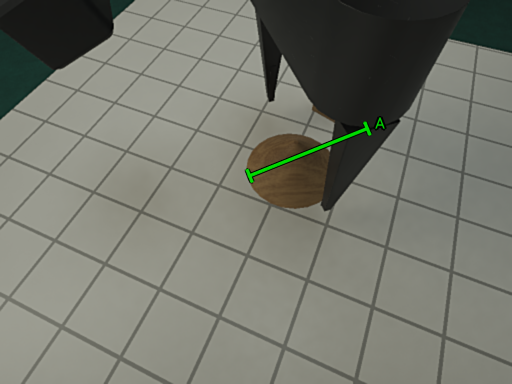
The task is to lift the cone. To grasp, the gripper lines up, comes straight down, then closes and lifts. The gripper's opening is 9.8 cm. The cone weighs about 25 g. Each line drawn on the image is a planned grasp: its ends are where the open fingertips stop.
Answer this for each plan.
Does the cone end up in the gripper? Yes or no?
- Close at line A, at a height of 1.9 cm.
No
